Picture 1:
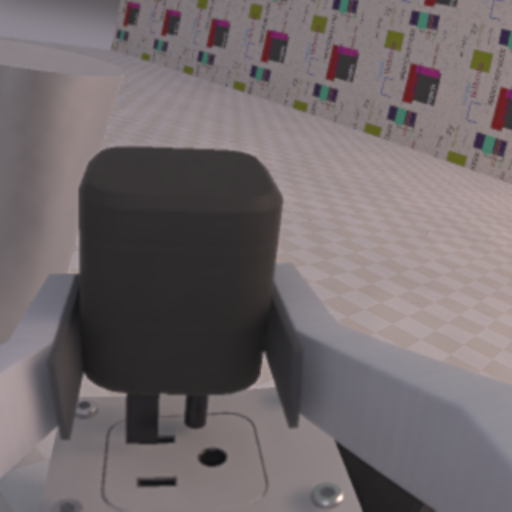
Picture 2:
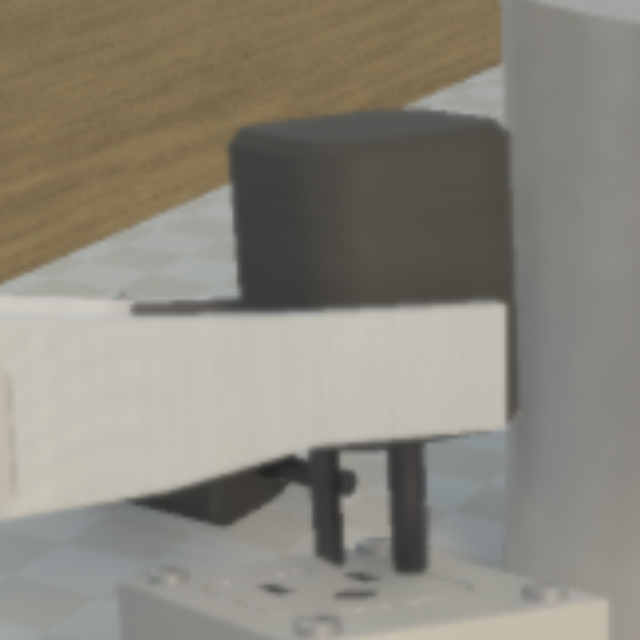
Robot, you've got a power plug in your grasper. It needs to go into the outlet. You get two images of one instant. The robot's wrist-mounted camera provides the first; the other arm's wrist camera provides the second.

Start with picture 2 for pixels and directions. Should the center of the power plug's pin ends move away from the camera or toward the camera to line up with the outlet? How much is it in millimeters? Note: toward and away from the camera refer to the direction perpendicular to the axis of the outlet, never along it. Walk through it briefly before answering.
Picture 2: leading end at [390, 562], outlet at [335, 588]
Picture 1: leading end at [166, 423], outlet at [182, 458]
Let g be the gap along the axis, d the offset away from picture 2's camera, and s the offset to the right in picture 2
s ≈ 7.3 mm
In picture 2 it looks 3.0 mm out along the axis: 0.98 g + 0.18 d = 3.0
In picture 1 it looks -2.9 mm across the axis (right is positive): -0.9 d + 0.44 s = -2.9
Solving: g = 1.8 mm, d = 6.8 mm
=> Toward, 6.8 mm

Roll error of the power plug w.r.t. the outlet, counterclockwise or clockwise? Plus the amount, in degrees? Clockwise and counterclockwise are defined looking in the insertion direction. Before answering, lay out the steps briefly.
Across its leading end, its midline runs from [342, 571] to [436, 552]
Matched to the outlet, that would run from [342, 571] to [436, 552]
So it's rolled about 0°
=> 0 degrees

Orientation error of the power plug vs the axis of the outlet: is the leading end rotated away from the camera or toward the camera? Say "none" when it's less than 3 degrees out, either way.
Away

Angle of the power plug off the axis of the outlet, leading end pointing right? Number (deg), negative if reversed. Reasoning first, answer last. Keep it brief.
Leading end at [390, 562]
50 mm back along its center line: [368, 177]
If it were straight, that would be at [370, 174]
The difference has a component of 2.3 px left
At about 7.9 px/mm, that's 2.3 / 7.9 = 0.3 mm
Its back end leans asin(0.3 / 50) = 0° that way
=> 0
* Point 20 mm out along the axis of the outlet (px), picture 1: [178, 380]
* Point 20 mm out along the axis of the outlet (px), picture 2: [327, 434]
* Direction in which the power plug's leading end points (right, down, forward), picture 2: [0.07, 0.93, 0.37]
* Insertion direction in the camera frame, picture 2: [0.06, 0.96, 0.27]
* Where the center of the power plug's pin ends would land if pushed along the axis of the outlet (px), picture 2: [390, 576]
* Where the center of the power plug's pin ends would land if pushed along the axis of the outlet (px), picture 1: [167, 429]
